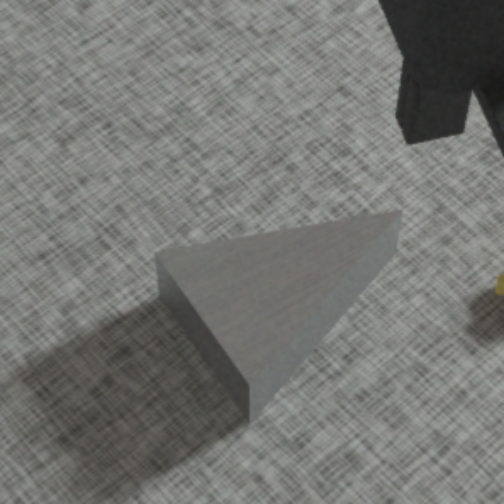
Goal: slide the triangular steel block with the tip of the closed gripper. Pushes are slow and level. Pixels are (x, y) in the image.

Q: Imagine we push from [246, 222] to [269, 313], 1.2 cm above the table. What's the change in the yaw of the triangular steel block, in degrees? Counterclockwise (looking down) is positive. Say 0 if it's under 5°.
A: 0
